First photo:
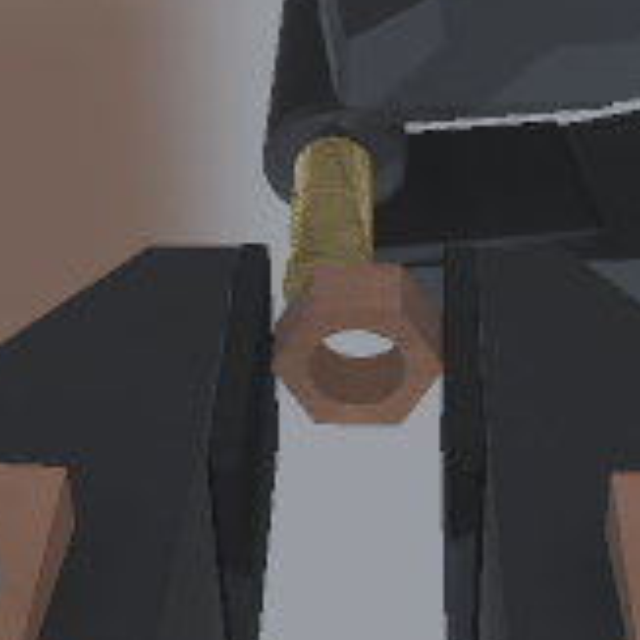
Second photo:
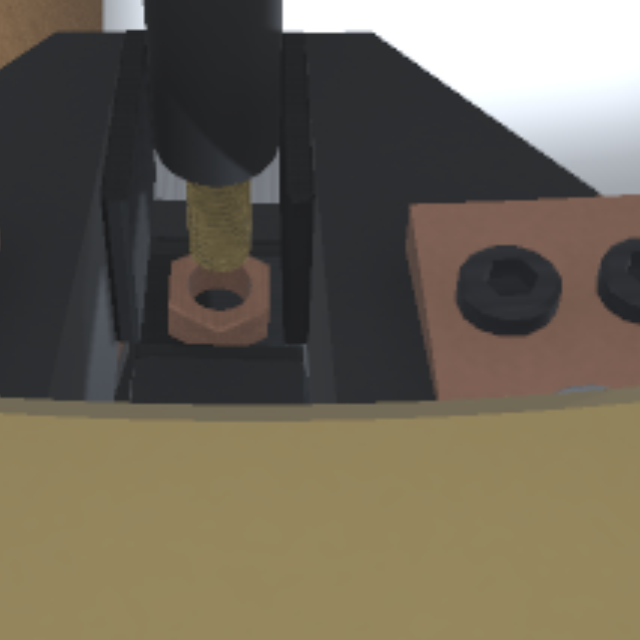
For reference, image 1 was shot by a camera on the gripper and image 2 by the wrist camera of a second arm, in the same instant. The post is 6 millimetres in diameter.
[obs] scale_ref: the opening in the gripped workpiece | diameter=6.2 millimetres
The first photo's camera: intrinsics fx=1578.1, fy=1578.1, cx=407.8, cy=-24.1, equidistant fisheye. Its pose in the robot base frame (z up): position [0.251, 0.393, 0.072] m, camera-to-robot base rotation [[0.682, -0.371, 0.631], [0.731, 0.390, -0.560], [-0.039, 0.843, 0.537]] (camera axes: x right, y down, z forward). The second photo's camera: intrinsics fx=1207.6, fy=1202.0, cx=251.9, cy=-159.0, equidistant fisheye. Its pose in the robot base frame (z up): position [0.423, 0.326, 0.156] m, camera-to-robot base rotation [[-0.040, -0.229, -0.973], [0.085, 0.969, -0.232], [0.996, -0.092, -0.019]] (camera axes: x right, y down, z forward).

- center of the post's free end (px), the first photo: (325, 295)
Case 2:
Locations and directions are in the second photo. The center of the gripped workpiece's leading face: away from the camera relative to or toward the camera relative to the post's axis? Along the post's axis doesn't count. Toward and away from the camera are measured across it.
toward
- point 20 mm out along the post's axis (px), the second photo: (224, 356)
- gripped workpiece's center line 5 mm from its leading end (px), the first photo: (357, 367)
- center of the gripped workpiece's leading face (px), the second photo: (219, 284)
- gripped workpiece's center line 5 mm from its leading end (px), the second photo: (218, 312)
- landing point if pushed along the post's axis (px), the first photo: (360, 294)
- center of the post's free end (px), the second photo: (220, 249)
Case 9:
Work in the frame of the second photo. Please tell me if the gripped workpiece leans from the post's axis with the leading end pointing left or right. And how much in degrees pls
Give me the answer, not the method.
right, 3 deg
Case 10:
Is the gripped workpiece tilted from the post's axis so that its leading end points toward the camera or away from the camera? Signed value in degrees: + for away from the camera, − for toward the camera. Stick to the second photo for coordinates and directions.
0
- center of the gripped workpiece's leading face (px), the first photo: (359, 320)
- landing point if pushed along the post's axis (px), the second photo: (219, 268)
